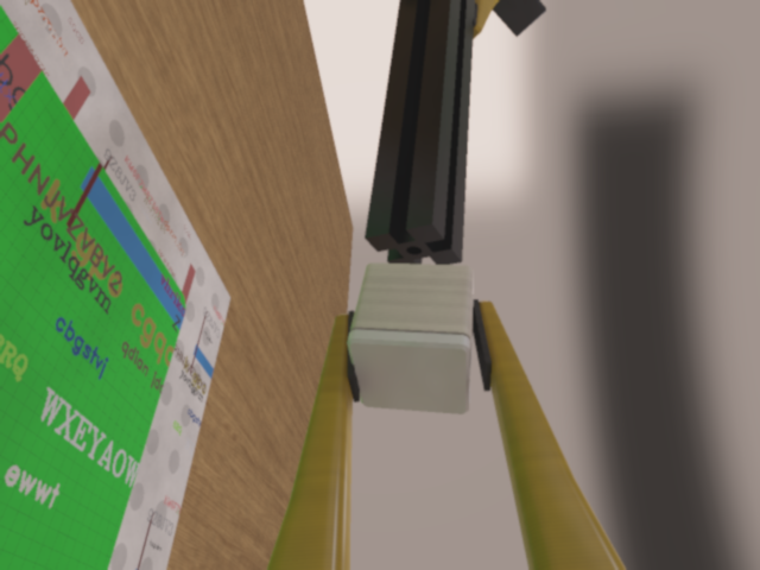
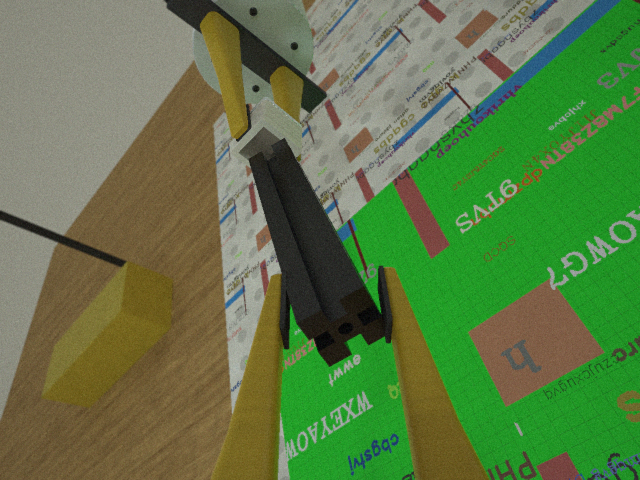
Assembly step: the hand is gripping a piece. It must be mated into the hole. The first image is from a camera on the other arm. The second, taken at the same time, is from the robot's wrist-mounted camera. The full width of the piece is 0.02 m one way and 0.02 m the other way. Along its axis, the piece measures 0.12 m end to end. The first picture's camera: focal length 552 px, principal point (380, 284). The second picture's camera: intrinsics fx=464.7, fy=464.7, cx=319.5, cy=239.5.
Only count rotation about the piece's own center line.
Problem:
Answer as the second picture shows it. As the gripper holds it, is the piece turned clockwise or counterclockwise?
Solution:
Counterclockwise
